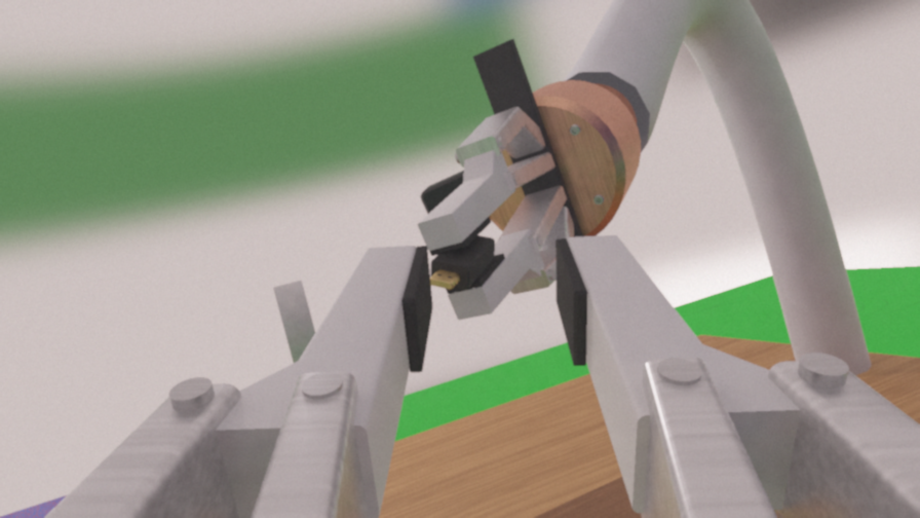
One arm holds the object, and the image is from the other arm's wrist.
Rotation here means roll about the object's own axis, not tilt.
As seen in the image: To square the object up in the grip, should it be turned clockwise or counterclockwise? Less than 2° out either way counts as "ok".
Counterclockwise

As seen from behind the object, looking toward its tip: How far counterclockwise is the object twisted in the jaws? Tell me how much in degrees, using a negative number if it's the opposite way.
25

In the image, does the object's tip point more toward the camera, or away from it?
Toward

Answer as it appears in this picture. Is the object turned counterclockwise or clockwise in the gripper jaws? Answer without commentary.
Clockwise

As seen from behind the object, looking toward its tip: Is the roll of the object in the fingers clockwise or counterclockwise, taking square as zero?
Counterclockwise
